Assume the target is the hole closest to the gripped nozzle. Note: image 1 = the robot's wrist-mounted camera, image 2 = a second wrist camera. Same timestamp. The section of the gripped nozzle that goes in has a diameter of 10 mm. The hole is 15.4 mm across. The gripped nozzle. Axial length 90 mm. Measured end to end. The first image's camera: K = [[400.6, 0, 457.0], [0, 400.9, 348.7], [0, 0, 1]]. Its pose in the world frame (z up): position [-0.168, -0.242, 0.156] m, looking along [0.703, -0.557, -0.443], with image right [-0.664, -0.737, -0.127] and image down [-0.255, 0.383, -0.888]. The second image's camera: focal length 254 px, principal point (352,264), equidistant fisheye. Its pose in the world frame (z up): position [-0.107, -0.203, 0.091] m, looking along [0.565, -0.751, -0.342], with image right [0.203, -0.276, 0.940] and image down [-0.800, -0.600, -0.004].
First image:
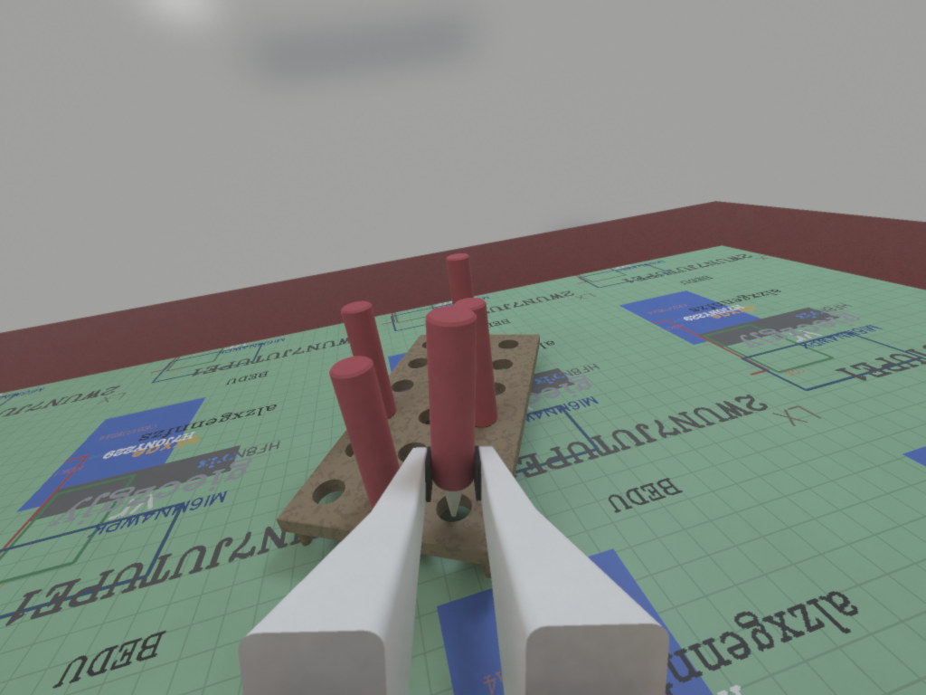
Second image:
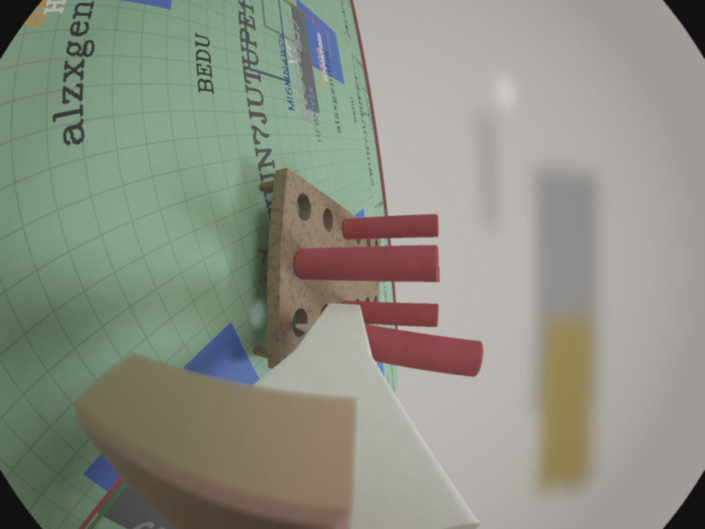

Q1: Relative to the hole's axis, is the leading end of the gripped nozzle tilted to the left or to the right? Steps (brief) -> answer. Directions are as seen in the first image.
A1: Leading end at (453,514)
50 mm back along its center line: (452,416)
If it were straight, that would be at (435,417)
The difference has a component of 16.7 px to the right
At about 2.77 px/mm, that's 16.7 / 2.77 = 6.0 mm
Its rear end leans asin(6.0 / 50) = 7° that way, so its leading end points to the left
So: left

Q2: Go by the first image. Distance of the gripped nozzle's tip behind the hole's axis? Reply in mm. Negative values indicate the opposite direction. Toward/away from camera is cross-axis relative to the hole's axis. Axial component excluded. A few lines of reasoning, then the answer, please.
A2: The first image: leading end at (453,514), hole at (453,507)
The second image: leading end at (296,325), hole at (300,322)
Let g be the gap along the axis, d the offset away from the first image's camera, and s the offset to the right in the first image
s ≈ -0.7 mm
In the first image it looks -2.9 mm out along the axis: 0.68 g + 0.74 d = -2.9
In the second image it looks 1.9 mm across the axis (down is positive): -0.58 d + 0.82 s = 1.9
Solving: g = 0.4 mm, d = -4.3 mm
So: -4.3
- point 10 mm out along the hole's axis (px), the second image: (317,324)
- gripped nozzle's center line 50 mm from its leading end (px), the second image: (393,346)
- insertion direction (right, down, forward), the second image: [-0.94, 0.00, 0.34]
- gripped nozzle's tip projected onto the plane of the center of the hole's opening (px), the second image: (296,325)
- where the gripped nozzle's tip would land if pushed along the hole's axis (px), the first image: (453,515)

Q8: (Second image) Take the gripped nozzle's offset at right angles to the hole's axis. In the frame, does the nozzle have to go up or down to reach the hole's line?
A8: It has to go up in the frame.

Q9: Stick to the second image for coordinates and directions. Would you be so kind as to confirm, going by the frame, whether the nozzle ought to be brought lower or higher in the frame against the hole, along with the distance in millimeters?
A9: Higher, 1.9 mm

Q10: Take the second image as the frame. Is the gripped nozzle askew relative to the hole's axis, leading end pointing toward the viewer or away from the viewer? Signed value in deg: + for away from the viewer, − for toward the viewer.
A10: -3

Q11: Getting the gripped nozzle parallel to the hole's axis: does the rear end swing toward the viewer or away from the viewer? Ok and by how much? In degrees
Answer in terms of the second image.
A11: toward, 3 degrees
